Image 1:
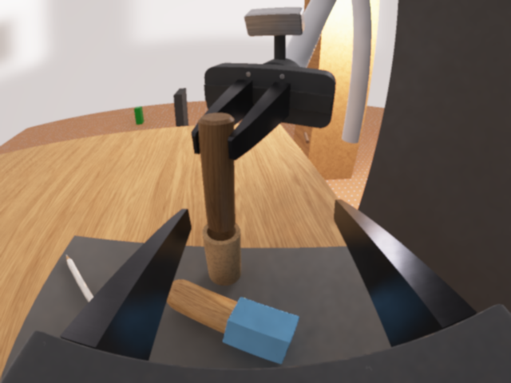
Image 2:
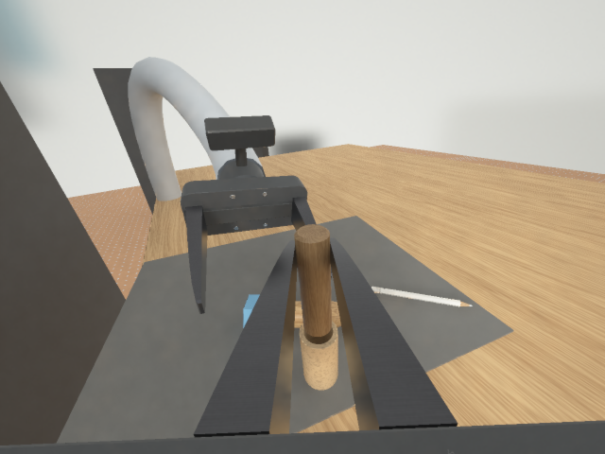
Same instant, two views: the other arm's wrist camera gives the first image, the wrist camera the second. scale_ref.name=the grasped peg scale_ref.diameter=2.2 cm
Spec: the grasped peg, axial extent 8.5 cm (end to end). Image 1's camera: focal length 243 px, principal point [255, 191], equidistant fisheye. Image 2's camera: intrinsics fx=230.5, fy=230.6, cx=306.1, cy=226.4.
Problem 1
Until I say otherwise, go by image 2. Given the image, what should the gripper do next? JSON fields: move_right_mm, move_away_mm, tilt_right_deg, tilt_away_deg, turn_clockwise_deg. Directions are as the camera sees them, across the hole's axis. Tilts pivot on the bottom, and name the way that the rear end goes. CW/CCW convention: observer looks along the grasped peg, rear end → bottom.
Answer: {"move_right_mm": 0.3, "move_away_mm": 0.4, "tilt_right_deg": 0, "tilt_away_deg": 0, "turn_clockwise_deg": 0}
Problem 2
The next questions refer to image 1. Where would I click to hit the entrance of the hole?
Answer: [221, 230]
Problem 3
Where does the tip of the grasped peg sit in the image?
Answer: [221, 224]
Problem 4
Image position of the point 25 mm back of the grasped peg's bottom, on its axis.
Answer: [219, 198]
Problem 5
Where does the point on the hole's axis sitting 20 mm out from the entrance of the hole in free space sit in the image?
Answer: [219, 210]
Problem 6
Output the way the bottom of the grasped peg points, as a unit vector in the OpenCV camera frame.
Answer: [-0.03, 0.84, 0.55]
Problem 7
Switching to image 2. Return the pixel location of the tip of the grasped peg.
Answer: [317, 326]
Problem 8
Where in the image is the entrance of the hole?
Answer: [318, 331]
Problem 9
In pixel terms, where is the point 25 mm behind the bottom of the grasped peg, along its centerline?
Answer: [316, 302]
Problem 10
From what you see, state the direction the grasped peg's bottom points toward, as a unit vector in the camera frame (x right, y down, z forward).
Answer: [0.07, 0.89, 0.46]
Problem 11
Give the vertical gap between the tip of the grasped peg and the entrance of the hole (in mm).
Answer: 6.2
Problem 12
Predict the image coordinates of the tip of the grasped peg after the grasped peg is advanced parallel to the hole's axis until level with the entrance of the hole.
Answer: [318, 331]
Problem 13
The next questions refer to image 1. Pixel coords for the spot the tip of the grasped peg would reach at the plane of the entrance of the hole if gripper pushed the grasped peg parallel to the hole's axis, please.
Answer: [221, 230]
